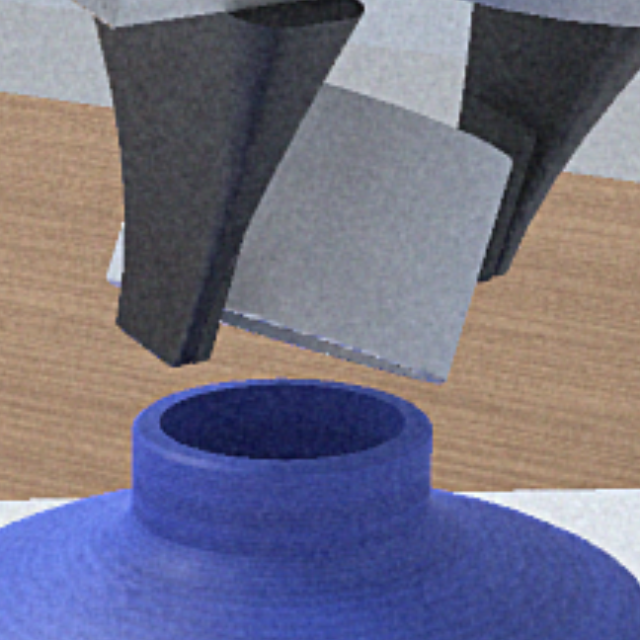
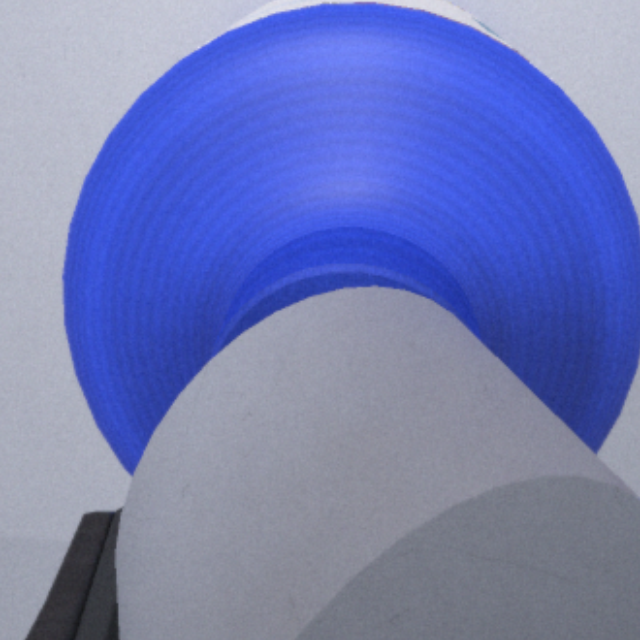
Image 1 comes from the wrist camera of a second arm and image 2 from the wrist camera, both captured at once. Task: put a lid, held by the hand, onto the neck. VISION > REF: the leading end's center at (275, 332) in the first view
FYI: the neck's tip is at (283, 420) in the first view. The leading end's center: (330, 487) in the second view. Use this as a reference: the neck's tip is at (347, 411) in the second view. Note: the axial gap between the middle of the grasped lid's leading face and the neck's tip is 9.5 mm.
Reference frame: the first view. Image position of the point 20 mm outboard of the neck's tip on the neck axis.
(285, 230)

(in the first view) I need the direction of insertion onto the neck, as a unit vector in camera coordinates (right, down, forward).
[-0.03, 0.98, 0.18]

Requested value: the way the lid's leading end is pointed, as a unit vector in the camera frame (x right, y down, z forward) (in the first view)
[-0.29, 0.95, -0.16]

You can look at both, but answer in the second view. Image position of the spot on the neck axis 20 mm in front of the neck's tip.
(336, 608)

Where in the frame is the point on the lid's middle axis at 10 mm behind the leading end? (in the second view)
(377, 587)

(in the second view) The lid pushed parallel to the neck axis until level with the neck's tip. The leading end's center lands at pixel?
(336, 410)

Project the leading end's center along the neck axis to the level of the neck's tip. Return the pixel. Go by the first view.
(274, 422)

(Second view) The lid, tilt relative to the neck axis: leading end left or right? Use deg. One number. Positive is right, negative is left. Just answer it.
-24.5

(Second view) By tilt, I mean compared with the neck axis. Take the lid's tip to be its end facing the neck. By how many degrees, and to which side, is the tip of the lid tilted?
24.5° to the left

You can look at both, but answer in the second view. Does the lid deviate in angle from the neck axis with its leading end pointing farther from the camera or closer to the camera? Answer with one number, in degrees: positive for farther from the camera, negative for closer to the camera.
2.4

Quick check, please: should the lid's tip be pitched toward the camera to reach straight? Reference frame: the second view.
Yes
